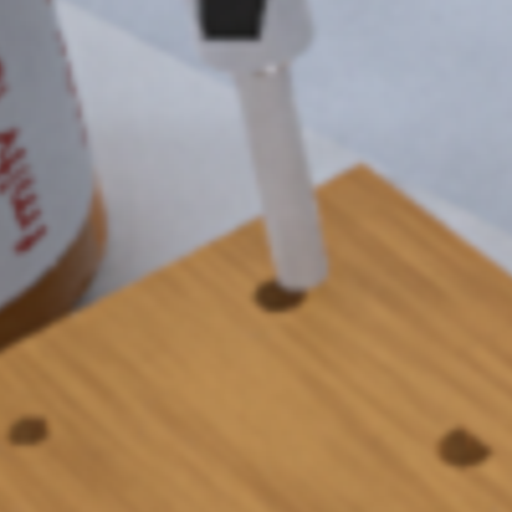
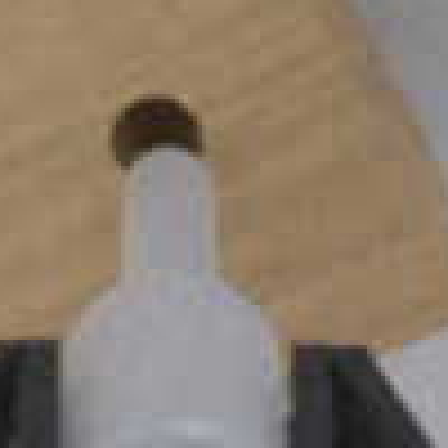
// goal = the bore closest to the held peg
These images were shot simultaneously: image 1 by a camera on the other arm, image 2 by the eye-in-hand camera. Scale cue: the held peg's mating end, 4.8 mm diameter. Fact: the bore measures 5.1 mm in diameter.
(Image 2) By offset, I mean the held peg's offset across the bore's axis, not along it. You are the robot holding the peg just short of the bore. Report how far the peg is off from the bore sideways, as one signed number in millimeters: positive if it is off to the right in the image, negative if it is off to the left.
+0.7 mm
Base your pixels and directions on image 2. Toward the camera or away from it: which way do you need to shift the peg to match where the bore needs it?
Toward
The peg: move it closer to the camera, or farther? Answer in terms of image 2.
Closer
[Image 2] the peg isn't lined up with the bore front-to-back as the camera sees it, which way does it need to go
forward, toward the camera
